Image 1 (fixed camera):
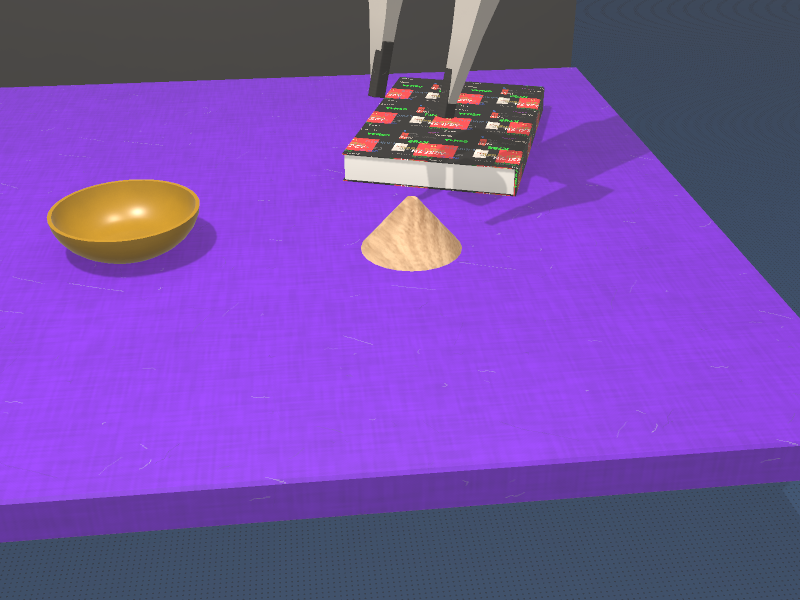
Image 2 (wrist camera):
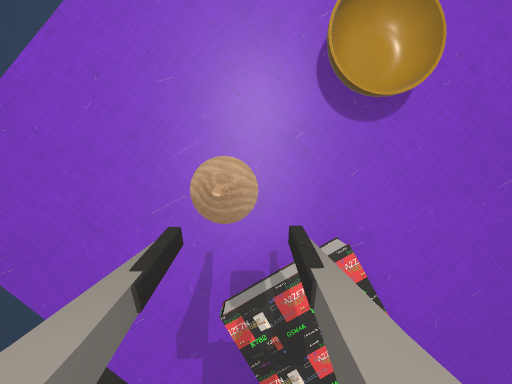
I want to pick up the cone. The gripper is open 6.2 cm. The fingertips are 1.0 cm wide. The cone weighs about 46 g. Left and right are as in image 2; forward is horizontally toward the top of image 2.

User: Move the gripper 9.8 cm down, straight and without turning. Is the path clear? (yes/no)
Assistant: no

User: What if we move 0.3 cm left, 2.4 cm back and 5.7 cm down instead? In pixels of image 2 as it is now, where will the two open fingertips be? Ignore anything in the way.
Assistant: [204, 243] and [272, 242]

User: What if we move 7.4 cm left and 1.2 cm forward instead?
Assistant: [51, 216] and [160, 215]
